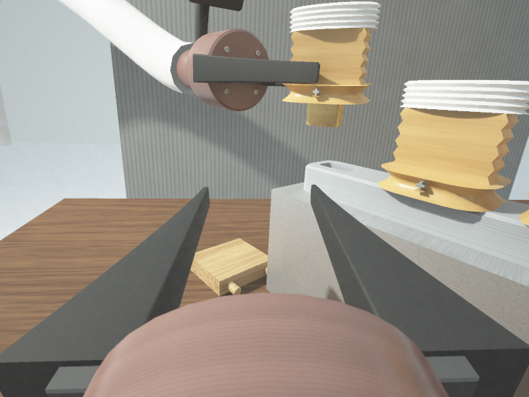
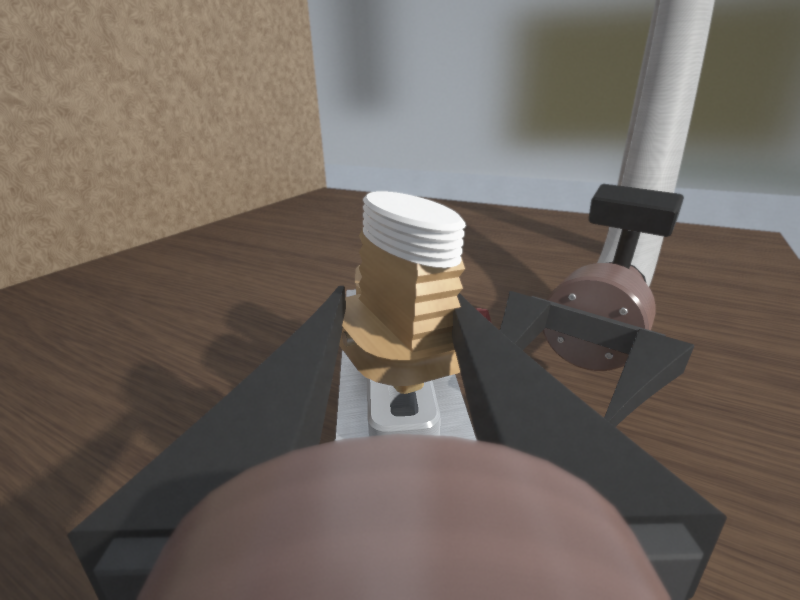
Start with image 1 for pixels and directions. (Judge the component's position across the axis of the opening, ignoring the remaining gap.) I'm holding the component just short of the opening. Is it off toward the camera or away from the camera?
It's off away from the camera.
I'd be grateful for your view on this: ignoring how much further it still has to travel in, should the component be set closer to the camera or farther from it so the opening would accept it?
closer
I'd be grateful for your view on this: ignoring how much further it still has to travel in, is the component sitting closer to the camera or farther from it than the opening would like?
farther
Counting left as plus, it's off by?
13 mm
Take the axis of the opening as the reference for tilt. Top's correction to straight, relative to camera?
5° away from the camera.
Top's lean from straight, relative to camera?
5° toward the camera.
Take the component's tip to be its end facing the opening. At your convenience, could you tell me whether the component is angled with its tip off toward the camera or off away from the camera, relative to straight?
Away
